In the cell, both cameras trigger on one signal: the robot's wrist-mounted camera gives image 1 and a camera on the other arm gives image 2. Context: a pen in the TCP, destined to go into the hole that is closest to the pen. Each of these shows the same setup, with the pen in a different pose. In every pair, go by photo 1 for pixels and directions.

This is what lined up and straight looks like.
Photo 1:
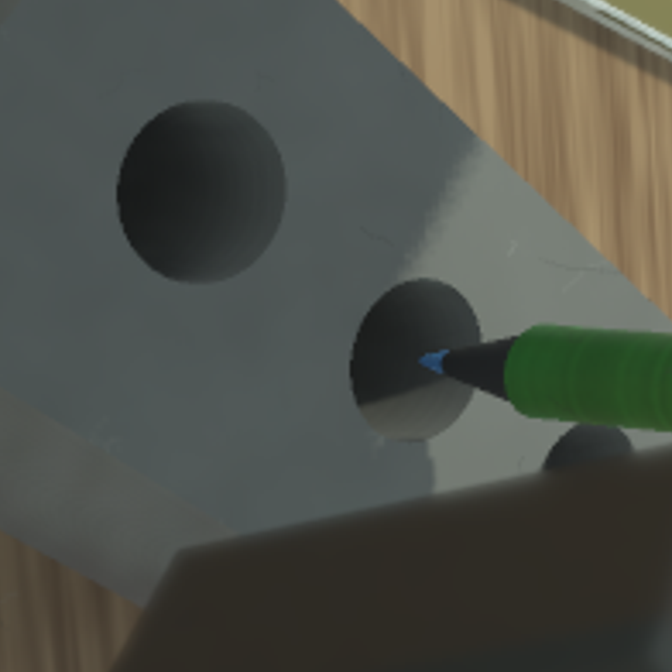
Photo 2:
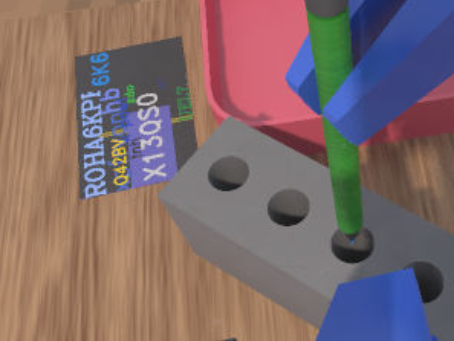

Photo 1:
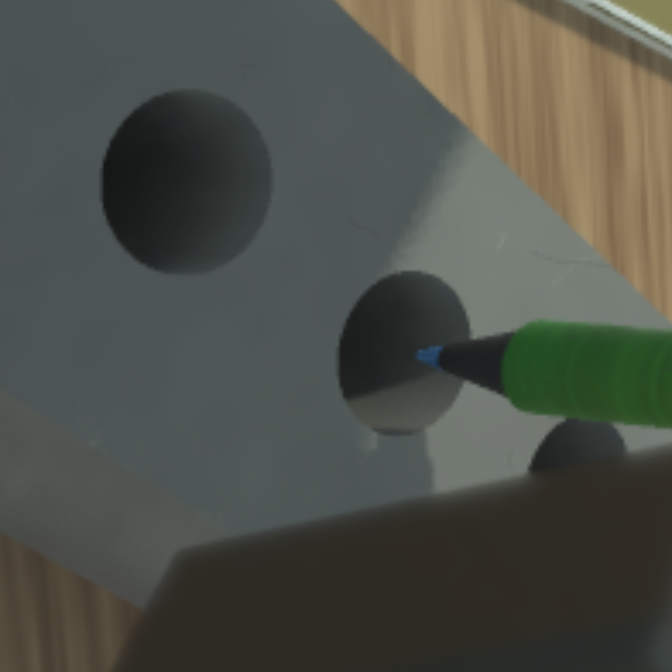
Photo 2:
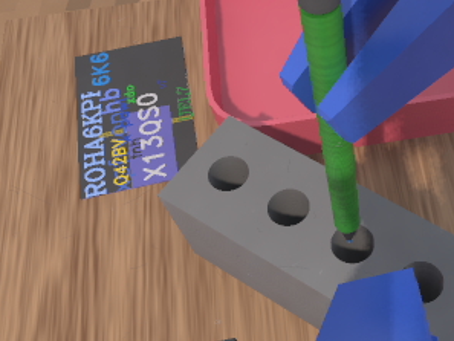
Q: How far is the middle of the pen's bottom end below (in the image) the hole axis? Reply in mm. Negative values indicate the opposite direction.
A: 0.1

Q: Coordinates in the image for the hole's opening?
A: [407, 353]

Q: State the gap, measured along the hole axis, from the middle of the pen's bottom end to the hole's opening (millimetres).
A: 0.6

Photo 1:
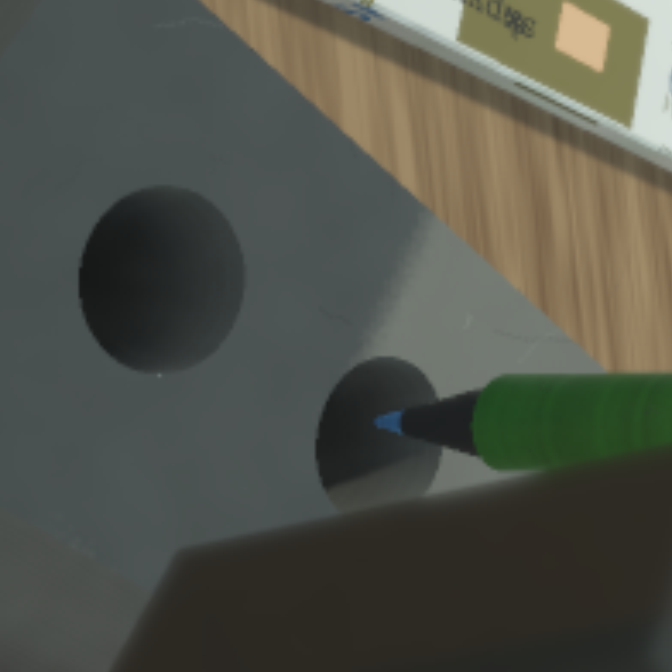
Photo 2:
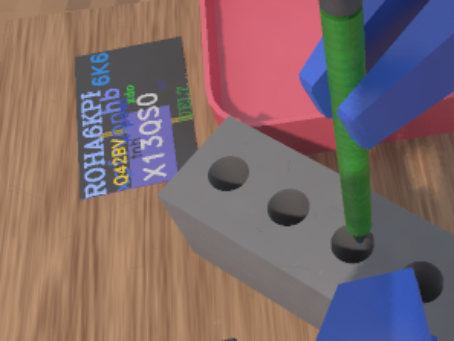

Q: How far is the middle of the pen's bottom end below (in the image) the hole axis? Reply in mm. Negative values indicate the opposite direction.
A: -1.6

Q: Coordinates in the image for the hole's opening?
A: [382, 440]

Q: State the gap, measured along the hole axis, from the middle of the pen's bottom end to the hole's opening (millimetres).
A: 2.3

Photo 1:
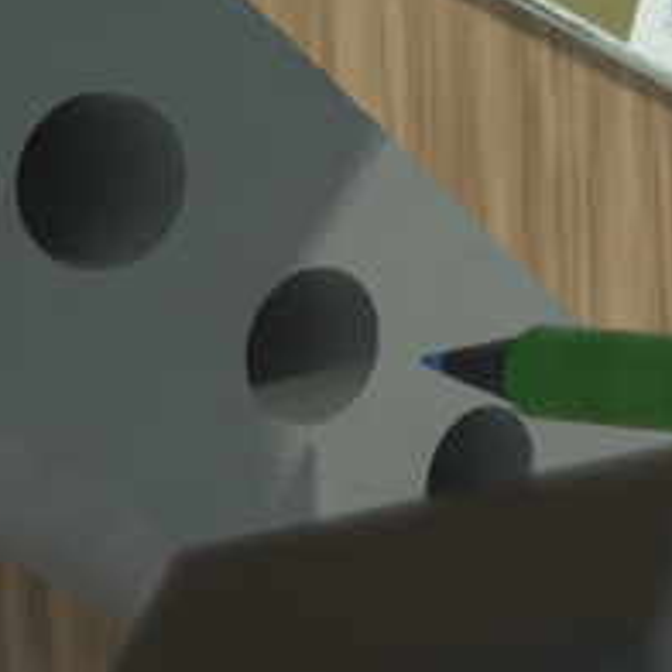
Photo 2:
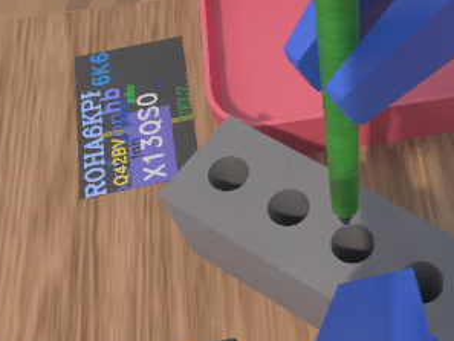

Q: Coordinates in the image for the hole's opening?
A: [315, 346]

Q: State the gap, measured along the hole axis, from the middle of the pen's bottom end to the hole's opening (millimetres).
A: 12.1

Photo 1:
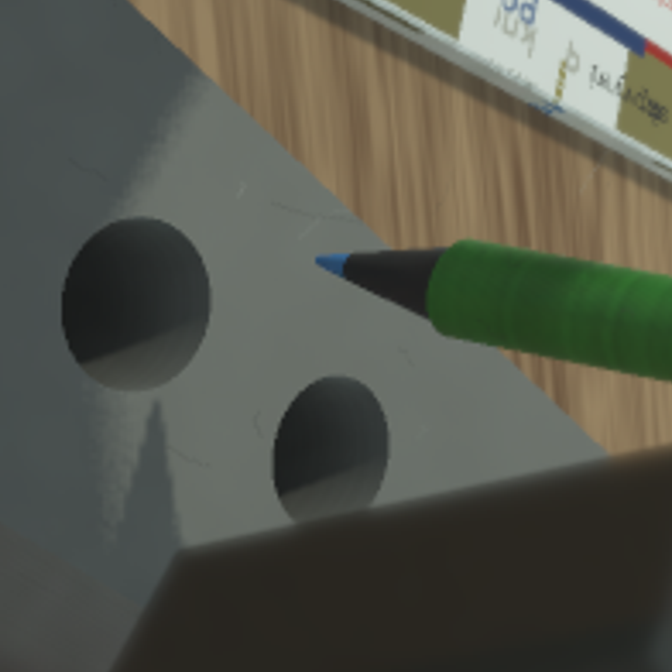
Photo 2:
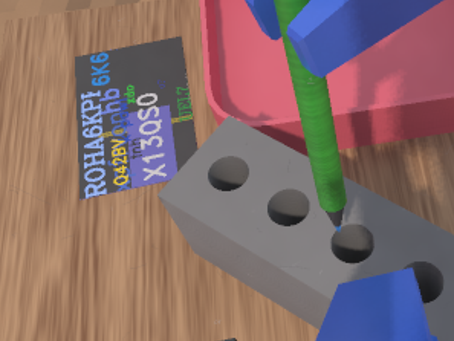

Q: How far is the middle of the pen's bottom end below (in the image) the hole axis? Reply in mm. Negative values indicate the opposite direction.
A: -3.3

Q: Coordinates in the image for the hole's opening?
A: [139, 304]

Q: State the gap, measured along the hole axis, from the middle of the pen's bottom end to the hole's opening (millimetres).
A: 15.9

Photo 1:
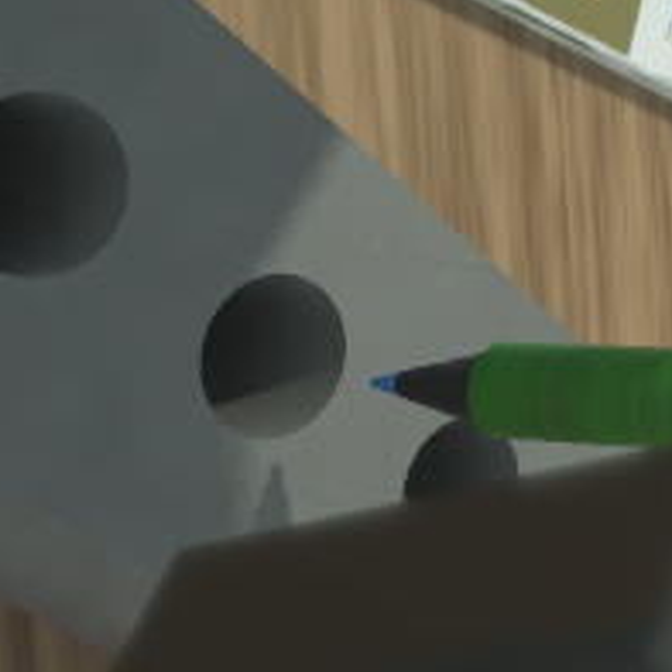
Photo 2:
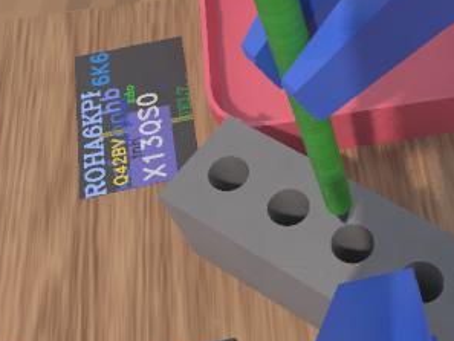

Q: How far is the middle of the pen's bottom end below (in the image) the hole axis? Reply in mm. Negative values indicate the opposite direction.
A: 1.5

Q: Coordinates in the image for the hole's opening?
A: [275, 356]

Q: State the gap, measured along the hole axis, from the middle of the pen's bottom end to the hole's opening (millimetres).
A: 10.8
